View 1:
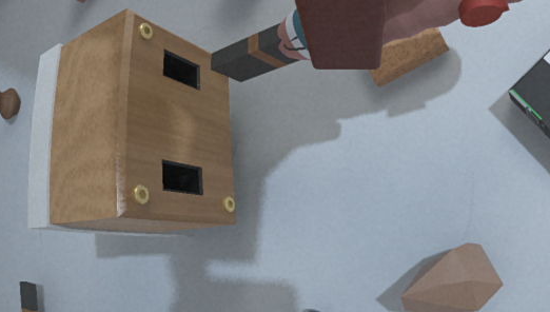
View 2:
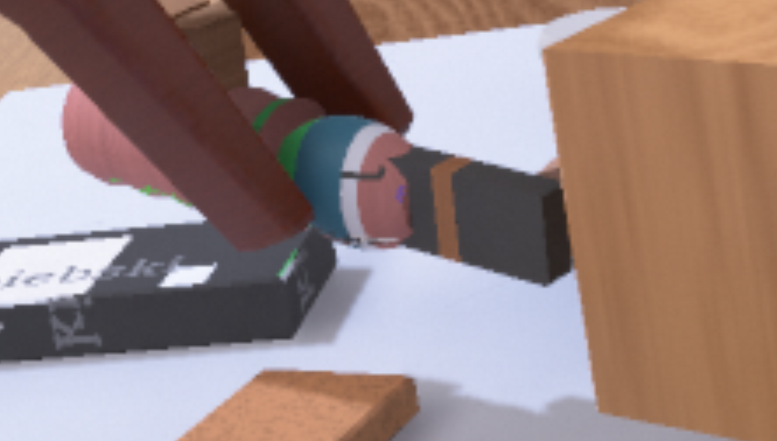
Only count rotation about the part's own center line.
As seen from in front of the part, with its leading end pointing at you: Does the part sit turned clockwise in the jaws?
yes
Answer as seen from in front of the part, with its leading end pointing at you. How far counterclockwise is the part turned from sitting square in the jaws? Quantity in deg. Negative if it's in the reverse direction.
-14
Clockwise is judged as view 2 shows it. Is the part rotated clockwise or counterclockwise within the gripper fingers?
clockwise
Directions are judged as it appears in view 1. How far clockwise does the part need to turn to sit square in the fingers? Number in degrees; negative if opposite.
14
